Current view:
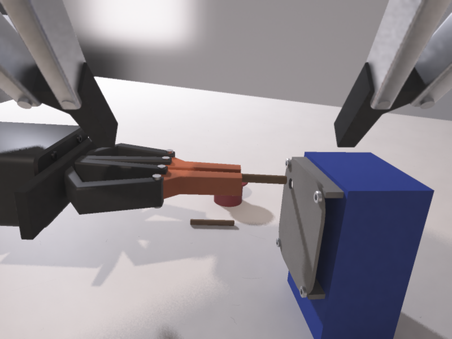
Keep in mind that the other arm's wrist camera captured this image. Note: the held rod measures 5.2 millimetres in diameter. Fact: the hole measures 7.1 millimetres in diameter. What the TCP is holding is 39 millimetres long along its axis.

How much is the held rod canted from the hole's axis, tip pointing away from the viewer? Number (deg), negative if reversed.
-7
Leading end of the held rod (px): [286, 180]
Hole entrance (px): [290, 184]
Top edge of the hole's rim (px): [290, 178]
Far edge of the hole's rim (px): [288, 184]
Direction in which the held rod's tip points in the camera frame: [1.00, 0.05, 0.02]
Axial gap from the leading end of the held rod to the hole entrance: 2.1 mm
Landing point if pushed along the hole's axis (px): [289, 180]
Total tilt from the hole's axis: 8°
